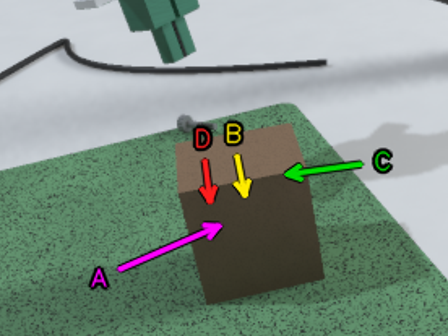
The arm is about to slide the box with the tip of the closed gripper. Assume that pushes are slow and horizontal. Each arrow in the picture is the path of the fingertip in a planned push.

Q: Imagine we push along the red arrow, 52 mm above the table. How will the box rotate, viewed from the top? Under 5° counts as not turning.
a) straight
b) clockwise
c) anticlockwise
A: c
